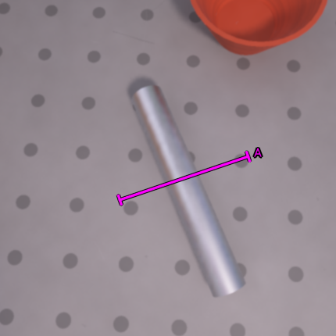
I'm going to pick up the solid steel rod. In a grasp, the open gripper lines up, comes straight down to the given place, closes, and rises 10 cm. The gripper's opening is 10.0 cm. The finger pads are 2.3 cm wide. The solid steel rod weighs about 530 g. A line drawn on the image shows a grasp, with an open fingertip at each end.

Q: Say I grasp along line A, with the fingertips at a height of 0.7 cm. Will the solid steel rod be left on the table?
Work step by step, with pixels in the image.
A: Open fingertips: (119, 200) and (248, 156)
Way in: clear.
The fingers overlap it by 1.7 cm from their tips.
Width at the pads: 2.4 cm
Once gripped, the pads press on it head-on.
Weight: about 530 g
Center of mass: (185, 186), 0.7 cm horizontally from the middle of where it's gripped
The pads can hold that.
Answer: No
